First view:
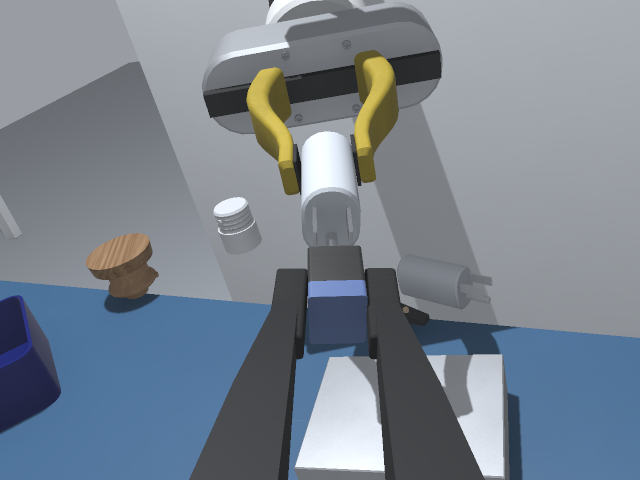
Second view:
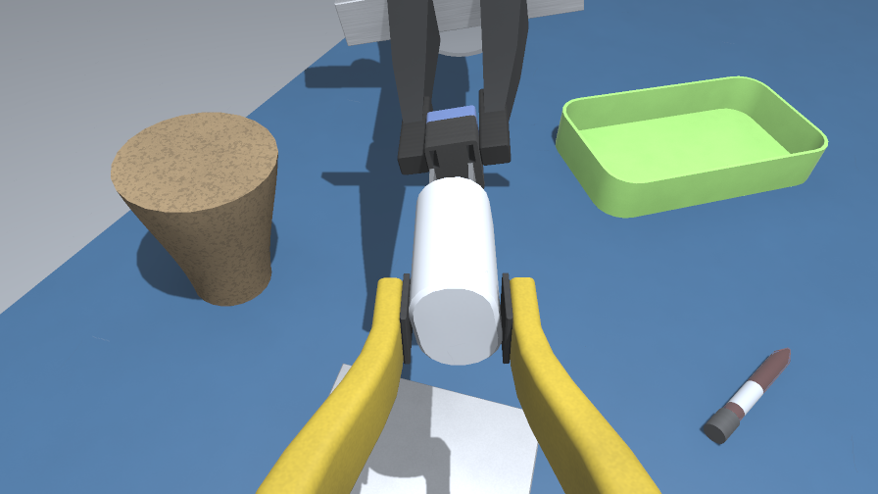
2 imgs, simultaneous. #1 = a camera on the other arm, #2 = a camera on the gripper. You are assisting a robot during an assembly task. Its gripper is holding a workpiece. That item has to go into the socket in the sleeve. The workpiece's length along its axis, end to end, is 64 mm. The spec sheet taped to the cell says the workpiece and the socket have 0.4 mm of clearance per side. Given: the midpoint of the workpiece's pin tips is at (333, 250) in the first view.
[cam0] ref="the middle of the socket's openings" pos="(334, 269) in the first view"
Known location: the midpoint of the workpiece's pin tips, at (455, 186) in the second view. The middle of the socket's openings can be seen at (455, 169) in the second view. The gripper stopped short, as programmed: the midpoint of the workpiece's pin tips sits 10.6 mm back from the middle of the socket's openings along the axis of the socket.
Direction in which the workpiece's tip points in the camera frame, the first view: [0.03, 0.59, -0.81]
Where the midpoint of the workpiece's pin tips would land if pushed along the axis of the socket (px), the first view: (334, 268)
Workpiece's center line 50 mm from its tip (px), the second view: (456, 290)
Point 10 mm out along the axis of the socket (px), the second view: (455, 185)

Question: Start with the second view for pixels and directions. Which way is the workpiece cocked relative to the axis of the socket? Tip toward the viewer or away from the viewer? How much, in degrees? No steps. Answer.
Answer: 0 degrees
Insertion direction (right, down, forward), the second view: [0.01, -0.65, 0.76]
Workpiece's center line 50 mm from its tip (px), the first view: (328, 178)
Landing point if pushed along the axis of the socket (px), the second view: (455, 168)
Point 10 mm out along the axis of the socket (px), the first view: (333, 251)
